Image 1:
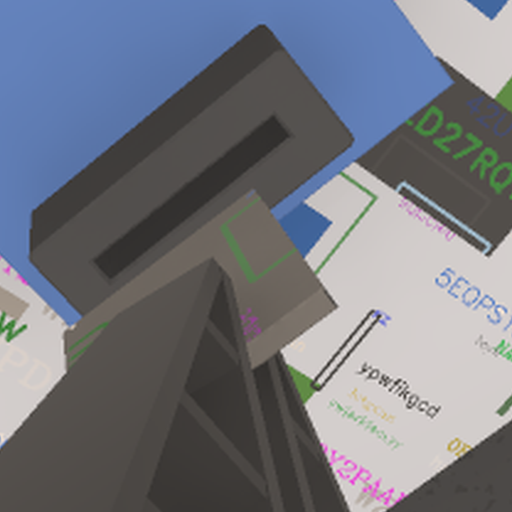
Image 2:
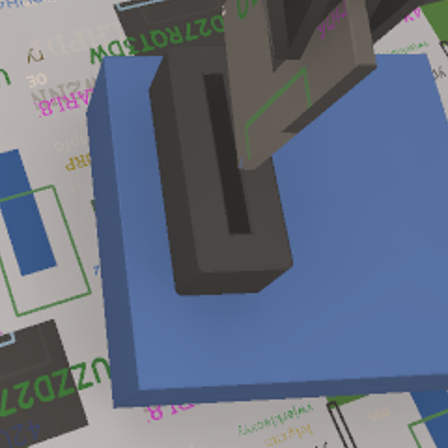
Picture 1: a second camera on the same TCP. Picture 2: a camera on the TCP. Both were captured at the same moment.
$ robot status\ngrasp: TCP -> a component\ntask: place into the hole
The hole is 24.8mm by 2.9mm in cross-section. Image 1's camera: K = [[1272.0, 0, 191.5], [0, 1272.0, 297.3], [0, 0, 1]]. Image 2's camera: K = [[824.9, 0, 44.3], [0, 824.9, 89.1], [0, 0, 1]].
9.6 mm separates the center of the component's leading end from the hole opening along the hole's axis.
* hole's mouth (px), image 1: (190, 200)
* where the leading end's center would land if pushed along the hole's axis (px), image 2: (217, 116)
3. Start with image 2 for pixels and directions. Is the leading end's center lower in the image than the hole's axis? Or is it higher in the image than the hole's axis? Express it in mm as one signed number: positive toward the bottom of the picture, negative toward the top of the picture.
-5.2
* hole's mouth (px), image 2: (226, 149)
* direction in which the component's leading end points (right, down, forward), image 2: [-0.14, 0.40, 0.91]
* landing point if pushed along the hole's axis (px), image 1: (156, 234)
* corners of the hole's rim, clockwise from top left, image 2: (204, 73), (223, 72), (251, 232), (231, 233)
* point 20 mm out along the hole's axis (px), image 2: (273, 84)
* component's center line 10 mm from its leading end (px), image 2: (264, 53)
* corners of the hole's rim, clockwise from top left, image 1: (93, 262), (274, 116), (291, 137), (110, 281)
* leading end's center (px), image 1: (163, 268)
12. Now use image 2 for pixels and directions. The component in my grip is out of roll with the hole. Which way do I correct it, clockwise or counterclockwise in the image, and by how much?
Counterclockwise, by 3°.
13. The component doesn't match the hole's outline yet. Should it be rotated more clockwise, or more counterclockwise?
It should be rotated more counterclockwise.
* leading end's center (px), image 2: (236, 85)
